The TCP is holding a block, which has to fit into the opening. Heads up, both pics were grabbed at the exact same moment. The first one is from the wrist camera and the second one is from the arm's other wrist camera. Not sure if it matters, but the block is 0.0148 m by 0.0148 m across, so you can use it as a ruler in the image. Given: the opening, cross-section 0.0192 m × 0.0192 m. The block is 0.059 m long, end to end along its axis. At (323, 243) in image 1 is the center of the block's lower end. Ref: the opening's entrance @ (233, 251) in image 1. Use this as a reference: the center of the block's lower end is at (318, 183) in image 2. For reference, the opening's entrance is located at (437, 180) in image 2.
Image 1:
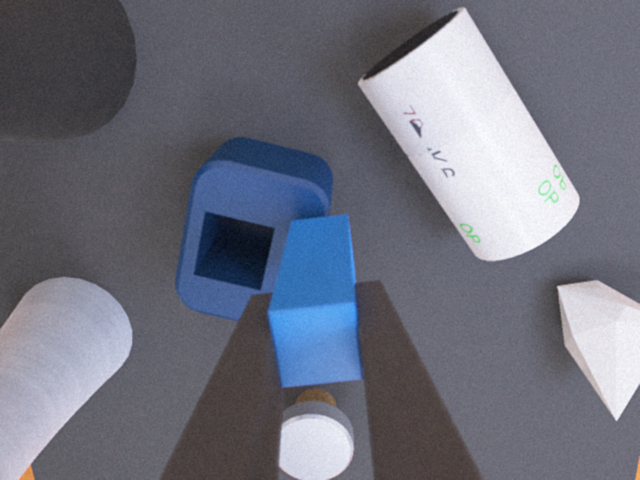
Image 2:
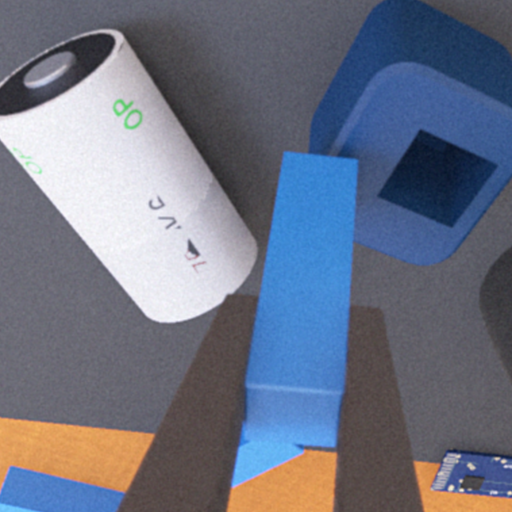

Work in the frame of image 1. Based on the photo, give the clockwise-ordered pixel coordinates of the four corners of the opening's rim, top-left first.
(204, 211), (275, 228), (260, 290), (193, 274)
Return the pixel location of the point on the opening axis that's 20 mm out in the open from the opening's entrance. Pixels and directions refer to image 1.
(219, 282)
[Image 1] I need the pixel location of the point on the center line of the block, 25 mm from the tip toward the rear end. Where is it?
(321, 277)
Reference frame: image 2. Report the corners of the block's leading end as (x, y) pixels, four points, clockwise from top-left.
(284, 150), (357, 158), (350, 213), (281, 206)
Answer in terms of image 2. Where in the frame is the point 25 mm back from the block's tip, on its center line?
(309, 267)
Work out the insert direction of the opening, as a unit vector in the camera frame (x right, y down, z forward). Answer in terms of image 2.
[-0.05, -0.66, 0.75]
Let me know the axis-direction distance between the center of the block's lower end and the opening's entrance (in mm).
3.5 mm
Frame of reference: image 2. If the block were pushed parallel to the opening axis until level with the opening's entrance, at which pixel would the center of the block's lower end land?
(319, 173)
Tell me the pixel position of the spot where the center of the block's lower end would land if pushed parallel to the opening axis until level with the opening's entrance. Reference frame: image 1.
(323, 239)
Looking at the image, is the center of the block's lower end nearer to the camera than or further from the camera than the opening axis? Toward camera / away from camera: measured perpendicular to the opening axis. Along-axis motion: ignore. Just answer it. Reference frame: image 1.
Nearer
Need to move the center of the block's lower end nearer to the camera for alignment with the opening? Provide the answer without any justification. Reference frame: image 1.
No
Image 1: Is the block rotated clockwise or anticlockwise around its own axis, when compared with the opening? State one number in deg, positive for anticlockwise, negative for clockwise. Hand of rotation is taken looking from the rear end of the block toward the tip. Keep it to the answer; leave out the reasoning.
21
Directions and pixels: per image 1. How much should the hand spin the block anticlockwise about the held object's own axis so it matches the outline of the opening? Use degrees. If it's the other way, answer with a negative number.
-21
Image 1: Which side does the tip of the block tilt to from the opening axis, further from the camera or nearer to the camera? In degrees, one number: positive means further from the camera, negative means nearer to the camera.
4
